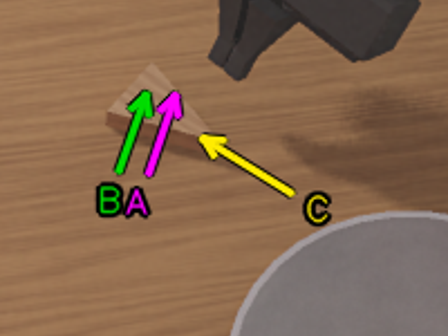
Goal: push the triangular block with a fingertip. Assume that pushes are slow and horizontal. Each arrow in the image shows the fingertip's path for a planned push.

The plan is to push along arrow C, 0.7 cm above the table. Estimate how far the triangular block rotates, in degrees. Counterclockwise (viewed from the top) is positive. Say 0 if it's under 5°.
0
